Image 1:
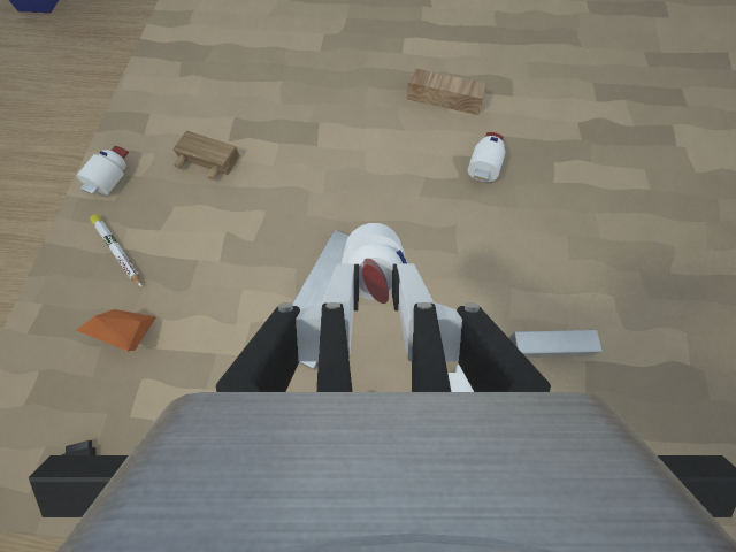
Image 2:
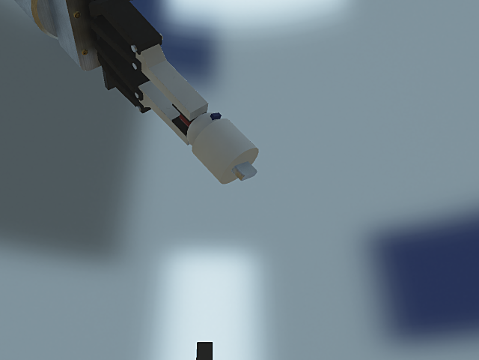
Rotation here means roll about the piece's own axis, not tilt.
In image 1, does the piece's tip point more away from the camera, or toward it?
Away

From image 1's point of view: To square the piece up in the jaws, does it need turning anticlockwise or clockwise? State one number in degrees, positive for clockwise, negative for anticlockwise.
27

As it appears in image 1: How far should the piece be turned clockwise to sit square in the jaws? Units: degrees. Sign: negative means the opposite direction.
27
